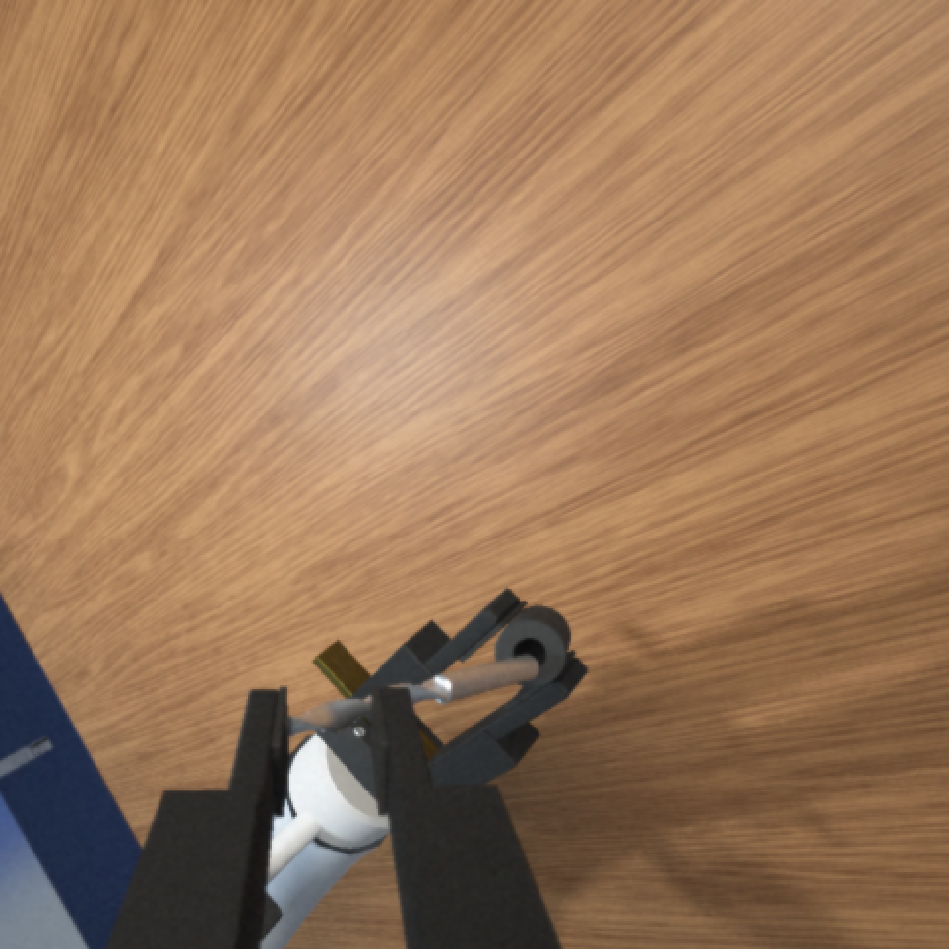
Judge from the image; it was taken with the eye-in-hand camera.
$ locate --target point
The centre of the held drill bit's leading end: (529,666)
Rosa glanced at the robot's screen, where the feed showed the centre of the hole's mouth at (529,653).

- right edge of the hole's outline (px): (546,655)
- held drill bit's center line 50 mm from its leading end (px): (414,696)
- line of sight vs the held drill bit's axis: 37.2°
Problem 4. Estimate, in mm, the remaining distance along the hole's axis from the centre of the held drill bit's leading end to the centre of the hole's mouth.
Hard to tell when looking along the axis: probably 0 to 21 mm. A side view would settle it.
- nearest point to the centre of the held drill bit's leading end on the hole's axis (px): (529,655)
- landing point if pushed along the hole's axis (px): (529,665)
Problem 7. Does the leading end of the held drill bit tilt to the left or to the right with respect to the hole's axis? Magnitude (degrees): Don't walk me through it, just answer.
right, 29.9°
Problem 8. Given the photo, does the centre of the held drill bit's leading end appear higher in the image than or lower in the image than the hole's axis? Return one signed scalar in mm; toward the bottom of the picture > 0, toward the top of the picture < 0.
3.7
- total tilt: 29.9°
